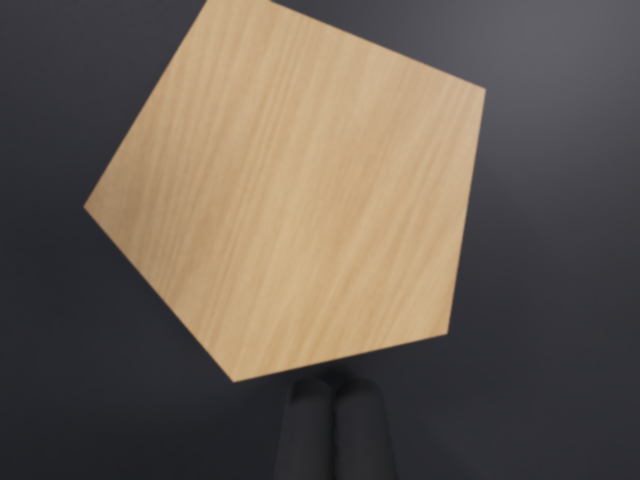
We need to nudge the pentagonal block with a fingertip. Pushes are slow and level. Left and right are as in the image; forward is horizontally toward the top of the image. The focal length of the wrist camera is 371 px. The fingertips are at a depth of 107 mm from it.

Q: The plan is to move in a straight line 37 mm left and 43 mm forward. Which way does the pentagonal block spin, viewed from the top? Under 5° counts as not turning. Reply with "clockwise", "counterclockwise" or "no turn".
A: clockwise

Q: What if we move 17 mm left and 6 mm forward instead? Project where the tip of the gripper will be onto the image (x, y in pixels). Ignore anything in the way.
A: (277, 390)

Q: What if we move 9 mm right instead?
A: (366, 408)

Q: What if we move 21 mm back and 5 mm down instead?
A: (334, 451)

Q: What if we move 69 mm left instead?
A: (100, 403)
